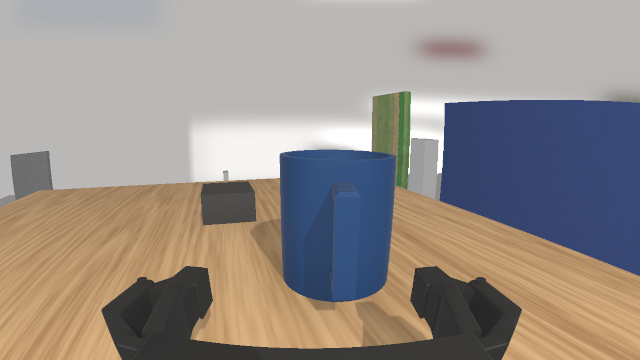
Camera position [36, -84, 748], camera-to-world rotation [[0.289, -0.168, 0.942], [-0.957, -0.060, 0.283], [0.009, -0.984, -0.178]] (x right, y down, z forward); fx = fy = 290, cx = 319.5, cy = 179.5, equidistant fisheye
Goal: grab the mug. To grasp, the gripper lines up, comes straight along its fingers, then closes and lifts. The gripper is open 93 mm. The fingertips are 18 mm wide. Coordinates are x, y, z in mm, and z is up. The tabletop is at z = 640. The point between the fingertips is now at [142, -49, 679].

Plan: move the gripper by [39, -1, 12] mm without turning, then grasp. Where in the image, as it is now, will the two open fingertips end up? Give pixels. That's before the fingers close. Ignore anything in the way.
[251, 234] and [416, 233]

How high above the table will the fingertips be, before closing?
50 mm

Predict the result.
It's held firmly, and lifts cleanly.

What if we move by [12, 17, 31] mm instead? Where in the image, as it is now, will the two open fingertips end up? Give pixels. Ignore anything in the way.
[191, 209] and [384, 211]

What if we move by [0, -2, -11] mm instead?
[217, 306] and [413, 305]

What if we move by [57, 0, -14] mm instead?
[266, 262] and [409, 260]

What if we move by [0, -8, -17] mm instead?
[229, 318] and [424, 315]

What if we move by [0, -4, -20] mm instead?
[224, 321] and [415, 319]

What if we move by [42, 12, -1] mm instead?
[236, 249] and [393, 249]

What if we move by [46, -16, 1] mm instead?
[282, 251] and [438, 247]
